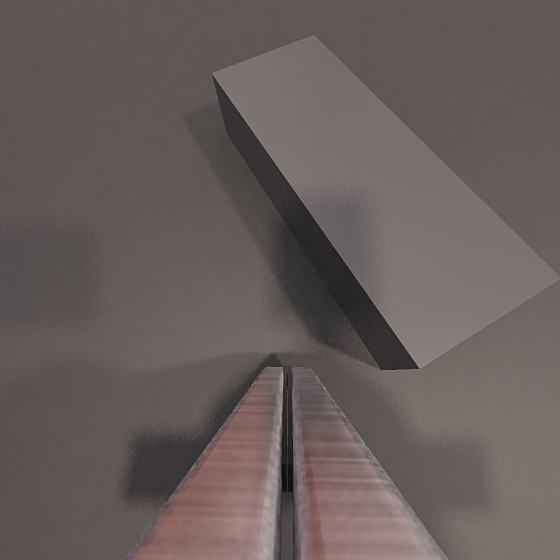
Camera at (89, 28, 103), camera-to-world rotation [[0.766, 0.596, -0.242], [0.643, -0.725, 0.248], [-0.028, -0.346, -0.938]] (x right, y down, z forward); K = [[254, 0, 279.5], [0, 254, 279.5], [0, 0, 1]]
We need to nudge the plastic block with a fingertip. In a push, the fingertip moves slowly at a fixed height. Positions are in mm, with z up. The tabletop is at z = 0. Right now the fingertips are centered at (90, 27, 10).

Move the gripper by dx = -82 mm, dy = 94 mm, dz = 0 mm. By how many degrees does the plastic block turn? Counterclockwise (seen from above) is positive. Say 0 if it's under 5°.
-14

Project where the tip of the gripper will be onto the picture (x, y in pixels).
(279, 113)

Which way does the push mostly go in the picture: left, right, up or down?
up

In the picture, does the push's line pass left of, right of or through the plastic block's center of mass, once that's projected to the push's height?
Left of it
